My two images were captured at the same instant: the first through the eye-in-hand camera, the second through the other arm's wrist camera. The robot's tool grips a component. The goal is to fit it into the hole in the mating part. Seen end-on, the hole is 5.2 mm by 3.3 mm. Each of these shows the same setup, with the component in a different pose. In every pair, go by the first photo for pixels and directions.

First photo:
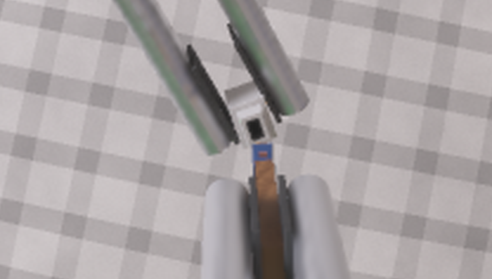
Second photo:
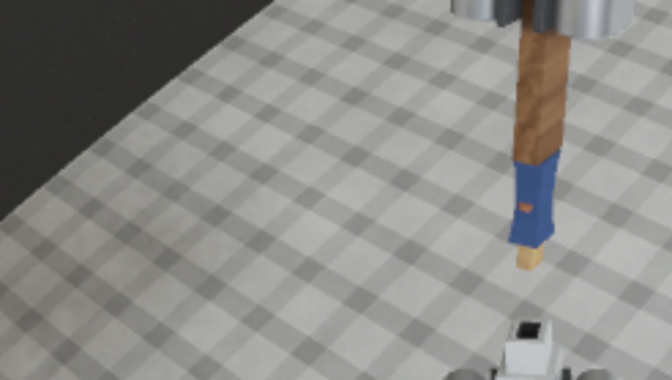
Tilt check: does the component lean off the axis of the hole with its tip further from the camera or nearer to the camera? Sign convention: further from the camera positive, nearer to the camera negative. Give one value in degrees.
-2
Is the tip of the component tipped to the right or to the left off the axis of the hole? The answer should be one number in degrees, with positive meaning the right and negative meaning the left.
+5
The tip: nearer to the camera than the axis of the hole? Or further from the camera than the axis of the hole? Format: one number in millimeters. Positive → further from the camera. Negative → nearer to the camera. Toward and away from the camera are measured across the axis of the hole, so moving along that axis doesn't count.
+2.0
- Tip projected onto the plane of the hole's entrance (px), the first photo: (257, 136)

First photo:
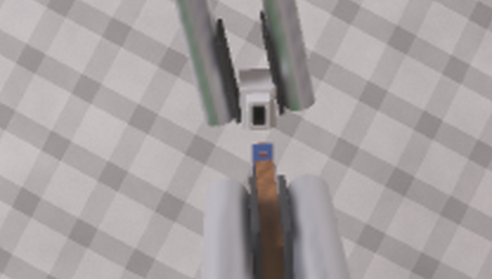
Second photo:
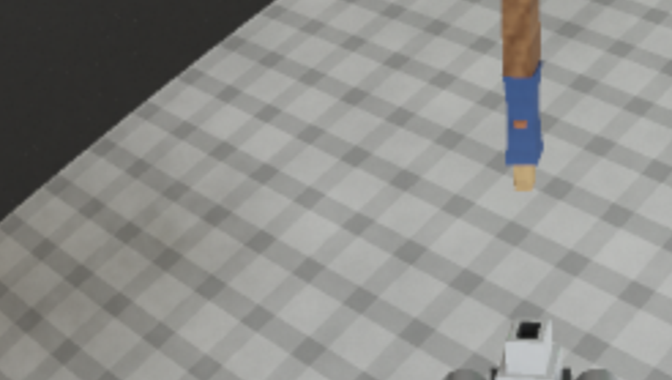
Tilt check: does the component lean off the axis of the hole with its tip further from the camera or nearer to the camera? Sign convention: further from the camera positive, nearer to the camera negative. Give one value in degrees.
0
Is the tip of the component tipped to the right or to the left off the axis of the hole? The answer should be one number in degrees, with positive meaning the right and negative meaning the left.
0
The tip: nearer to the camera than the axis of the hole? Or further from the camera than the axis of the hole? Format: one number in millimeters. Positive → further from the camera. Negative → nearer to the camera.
0.0
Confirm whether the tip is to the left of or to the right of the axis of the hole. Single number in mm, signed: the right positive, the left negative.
0.0
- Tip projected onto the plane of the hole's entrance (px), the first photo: (258, 115)

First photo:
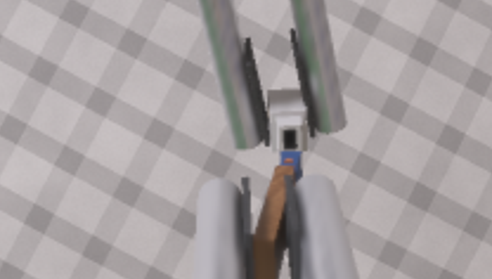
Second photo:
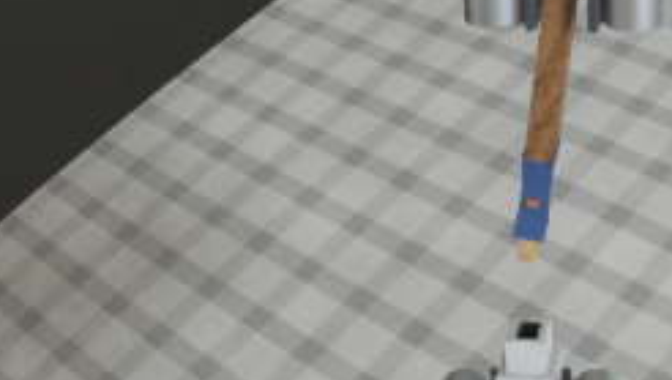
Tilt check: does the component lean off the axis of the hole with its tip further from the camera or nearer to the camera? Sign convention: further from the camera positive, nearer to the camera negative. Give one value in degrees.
+5
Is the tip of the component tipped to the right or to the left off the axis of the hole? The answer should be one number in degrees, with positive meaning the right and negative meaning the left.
+8
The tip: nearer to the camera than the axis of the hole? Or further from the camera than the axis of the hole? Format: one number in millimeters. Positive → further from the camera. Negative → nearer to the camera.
0.0
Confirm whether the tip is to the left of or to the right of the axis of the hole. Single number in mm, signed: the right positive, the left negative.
-0.1
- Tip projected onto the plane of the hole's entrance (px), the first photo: (290, 139)
